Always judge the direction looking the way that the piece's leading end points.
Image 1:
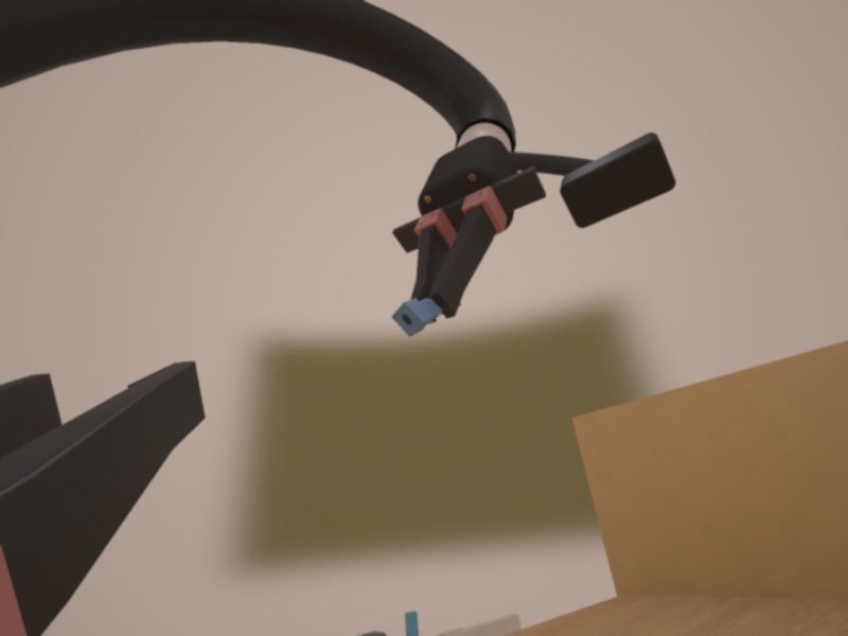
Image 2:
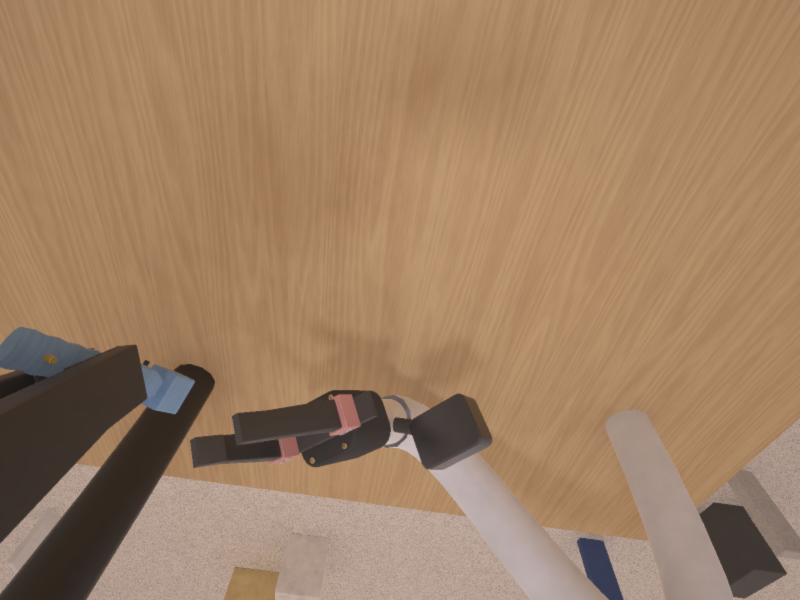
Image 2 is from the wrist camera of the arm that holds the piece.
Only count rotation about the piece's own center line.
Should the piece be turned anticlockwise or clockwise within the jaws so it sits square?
Anticlockwise

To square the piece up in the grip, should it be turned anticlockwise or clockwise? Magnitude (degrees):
Anticlockwise, 27.5 deg
